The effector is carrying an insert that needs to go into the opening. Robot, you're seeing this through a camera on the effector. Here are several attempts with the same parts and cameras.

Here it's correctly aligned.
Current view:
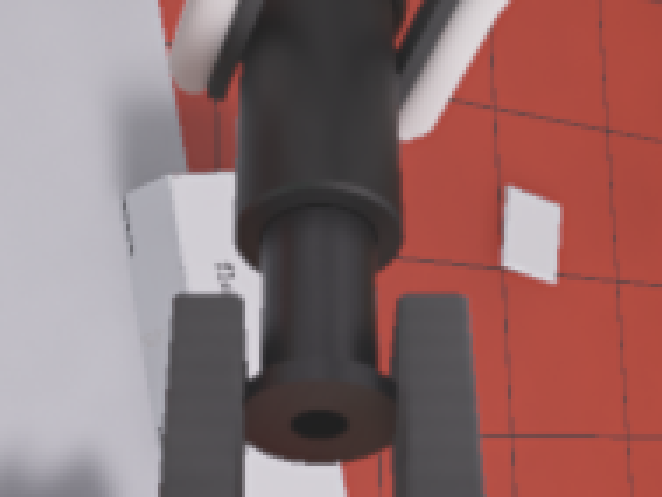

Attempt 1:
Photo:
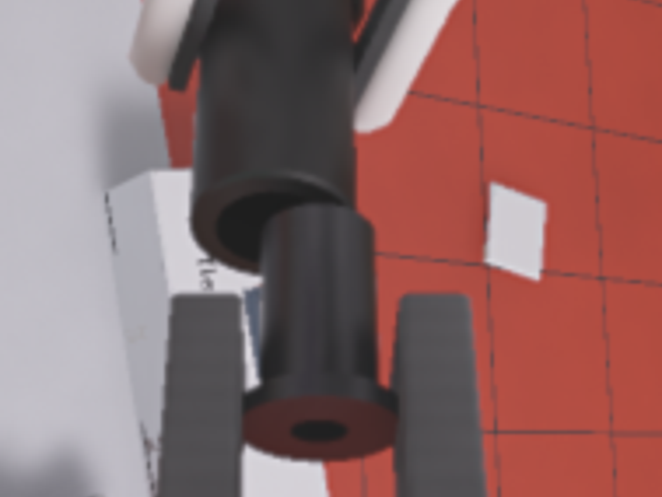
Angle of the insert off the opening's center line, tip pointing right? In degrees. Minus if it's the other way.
0
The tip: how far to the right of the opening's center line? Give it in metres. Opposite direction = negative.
0.0041
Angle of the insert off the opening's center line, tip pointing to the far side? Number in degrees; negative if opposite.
-7
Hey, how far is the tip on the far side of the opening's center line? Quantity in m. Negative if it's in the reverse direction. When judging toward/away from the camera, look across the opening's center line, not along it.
-0.0018
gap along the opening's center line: 0.0022 m

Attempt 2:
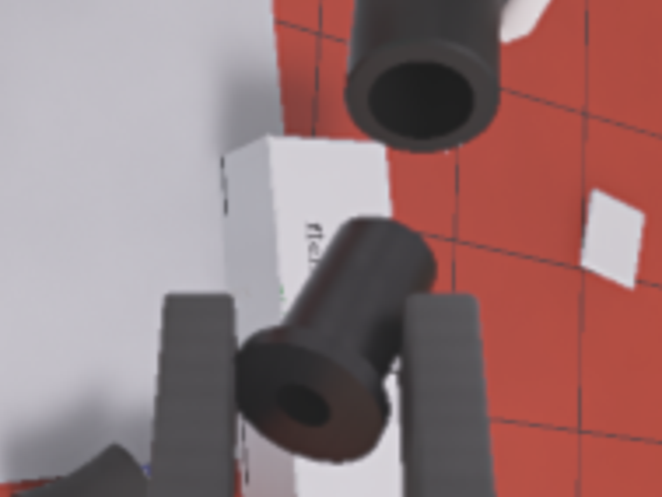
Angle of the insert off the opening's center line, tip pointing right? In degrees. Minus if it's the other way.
17
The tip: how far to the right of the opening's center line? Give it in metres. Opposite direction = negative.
-0.0024
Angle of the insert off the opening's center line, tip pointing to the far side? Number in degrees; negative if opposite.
7
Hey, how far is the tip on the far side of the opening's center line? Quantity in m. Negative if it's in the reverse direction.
0.0004
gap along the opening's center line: 0.0202 m

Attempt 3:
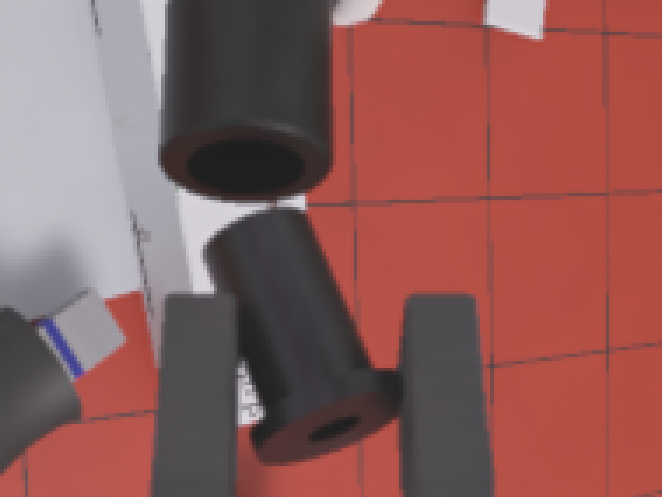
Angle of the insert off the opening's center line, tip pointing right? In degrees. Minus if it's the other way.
-21
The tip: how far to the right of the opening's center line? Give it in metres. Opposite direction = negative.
0.0010
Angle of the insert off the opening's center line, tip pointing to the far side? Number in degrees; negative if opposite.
3
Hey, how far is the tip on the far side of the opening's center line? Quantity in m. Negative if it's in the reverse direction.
0.0020
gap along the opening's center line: 0.0058 m
